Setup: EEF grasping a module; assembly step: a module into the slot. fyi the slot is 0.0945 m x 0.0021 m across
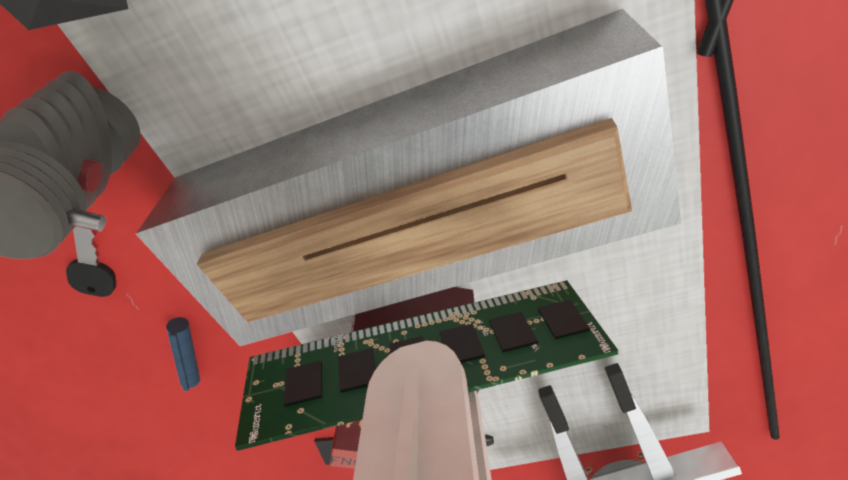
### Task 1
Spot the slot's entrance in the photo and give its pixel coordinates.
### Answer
(426, 220)

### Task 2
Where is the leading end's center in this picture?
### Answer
(411, 319)

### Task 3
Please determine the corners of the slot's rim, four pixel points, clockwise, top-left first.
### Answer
(307, 255), (559, 176), (560, 181), (309, 259)

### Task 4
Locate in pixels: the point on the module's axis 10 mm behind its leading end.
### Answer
(417, 341)

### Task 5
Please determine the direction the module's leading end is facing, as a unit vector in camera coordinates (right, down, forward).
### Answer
[-0.17, -0.49, 0.85]

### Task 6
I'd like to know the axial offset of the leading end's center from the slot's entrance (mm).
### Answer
38.2 mm

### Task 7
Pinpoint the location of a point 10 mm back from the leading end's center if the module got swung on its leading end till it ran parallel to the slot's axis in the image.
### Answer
(411, 346)

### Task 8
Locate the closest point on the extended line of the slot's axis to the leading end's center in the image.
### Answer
(427, 301)

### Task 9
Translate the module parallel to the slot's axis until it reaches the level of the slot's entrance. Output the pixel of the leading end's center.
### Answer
(414, 237)

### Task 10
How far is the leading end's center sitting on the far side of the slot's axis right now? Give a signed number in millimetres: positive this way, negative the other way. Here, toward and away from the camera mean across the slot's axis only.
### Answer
7.3

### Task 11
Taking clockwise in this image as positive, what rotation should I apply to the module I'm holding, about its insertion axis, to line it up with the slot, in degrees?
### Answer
-12.8°

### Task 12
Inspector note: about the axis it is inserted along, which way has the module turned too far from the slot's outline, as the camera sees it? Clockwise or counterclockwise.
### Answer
clockwise

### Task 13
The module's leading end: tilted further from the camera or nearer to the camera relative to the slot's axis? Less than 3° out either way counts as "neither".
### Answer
further

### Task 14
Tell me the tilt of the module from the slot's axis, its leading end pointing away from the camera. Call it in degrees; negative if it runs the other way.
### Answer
8.9

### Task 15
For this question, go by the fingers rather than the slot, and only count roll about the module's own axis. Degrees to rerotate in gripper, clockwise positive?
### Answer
-13.3°

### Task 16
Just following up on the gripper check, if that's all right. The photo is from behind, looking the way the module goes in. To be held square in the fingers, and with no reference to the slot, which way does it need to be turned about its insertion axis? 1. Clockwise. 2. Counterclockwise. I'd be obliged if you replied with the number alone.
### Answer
2

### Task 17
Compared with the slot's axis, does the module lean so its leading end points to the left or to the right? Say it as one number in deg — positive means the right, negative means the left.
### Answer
-10.0

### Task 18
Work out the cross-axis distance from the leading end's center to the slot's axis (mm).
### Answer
8.5 mm

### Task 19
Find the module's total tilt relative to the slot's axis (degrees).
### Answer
13.4°
